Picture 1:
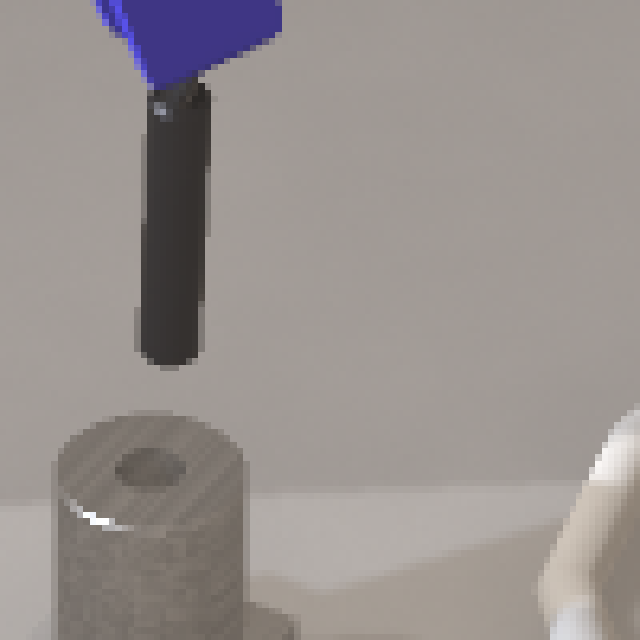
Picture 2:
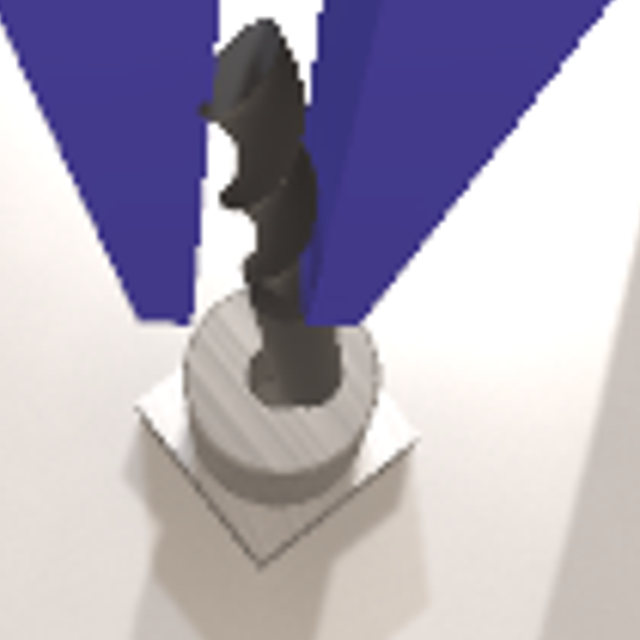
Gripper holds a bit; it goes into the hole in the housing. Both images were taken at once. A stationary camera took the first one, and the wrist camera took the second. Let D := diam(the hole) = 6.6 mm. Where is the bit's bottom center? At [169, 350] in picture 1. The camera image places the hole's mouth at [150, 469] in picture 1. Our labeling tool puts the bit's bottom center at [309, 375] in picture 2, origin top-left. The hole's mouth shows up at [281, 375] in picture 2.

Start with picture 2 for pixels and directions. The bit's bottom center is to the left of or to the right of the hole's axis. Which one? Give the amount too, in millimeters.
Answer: right, 2.0 mm
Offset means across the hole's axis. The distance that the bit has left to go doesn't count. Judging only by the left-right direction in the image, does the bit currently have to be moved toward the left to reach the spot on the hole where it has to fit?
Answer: Yes
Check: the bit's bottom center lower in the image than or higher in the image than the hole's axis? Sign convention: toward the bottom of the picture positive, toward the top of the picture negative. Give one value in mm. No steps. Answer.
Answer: 2.6
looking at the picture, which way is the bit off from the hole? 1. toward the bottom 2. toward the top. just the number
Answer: 1
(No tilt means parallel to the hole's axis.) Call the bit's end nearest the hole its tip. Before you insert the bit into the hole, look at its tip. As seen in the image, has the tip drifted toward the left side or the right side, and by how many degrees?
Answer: The right side, 4.9 degrees
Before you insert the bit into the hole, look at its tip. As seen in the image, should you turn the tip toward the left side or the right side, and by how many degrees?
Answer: The left side, 4.9 degrees
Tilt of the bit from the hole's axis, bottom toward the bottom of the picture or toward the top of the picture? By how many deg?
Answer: down, 0.2 degrees
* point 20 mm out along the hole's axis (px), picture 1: [151, 298]
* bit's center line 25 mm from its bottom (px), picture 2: [292, 299]
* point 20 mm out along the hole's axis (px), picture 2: [287, 322]
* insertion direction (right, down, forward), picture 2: [0.01, 0.29, 0.96]
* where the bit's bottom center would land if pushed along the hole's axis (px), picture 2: [304, 402]
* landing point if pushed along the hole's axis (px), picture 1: [168, 451]
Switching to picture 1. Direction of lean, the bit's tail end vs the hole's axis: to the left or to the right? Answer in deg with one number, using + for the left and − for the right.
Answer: -1.5
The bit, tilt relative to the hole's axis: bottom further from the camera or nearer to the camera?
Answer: further
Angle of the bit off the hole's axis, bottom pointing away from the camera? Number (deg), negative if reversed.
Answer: 4.7
